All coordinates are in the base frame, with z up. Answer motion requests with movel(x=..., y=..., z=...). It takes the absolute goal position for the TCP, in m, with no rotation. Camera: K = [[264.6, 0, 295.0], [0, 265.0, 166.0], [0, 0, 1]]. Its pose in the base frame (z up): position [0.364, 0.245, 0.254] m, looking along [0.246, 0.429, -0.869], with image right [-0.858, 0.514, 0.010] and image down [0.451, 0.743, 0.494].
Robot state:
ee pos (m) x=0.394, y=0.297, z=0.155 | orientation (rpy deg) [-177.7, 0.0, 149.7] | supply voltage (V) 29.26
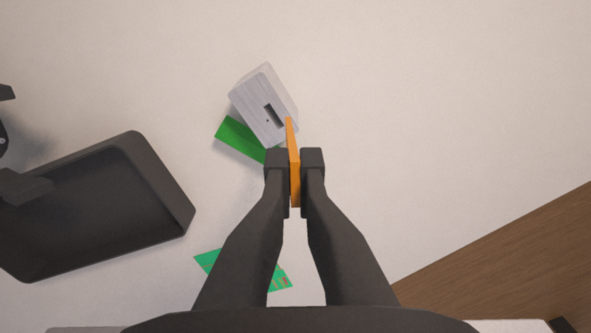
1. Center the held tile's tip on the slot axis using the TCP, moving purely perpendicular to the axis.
movel(x=0.404, y=0.291, z=0.155)
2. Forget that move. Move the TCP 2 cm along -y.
movel(x=0.394, y=0.277, z=0.155)
